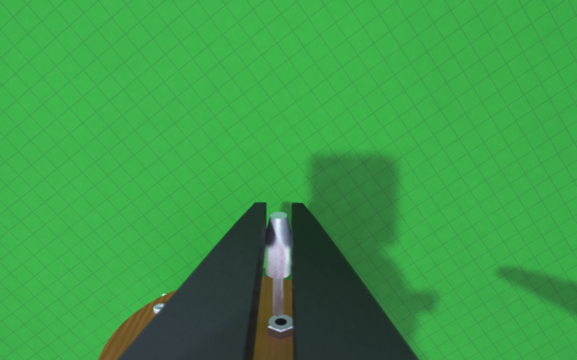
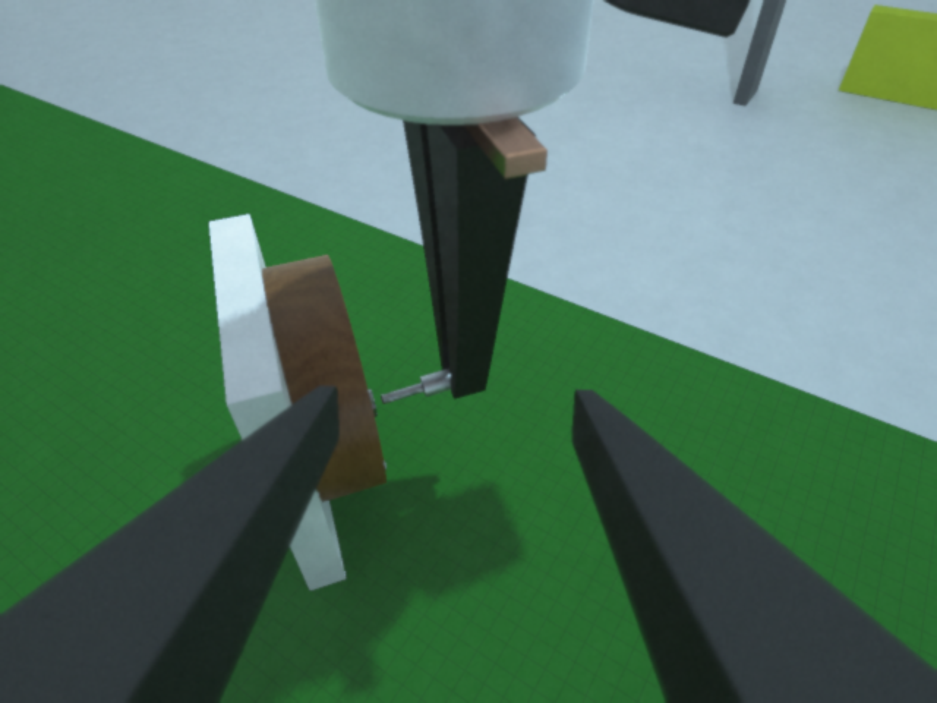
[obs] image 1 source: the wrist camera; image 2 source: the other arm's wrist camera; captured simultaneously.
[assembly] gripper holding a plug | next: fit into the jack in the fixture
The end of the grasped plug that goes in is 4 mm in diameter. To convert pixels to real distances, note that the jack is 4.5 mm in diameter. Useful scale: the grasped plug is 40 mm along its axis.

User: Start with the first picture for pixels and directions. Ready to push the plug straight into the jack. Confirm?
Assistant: No. Tilt the plug's rear end 3° away from the camera, pivoting on its tip. Move the plug 1.1 mm right. Then push it straight in.
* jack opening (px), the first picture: [280, 321]
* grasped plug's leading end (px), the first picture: [277, 313]
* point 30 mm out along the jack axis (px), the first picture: [281, 247]
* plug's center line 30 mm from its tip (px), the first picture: [278, 241]
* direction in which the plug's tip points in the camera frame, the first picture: [-0.01, 0.94, 0.34]
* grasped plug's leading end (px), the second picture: [381, 400]
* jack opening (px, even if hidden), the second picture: [374, 404]
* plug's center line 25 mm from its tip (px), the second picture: [439, 382]
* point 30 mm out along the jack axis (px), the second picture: [443, 385]
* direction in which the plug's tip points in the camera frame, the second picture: [-0.94, 0.28, -0.19]
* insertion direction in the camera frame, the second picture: [-0.94, 0.24, -0.23]
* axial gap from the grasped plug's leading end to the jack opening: 3.3 mm
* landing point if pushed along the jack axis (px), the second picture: [373, 402]
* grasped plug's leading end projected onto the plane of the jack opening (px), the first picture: [277, 321]
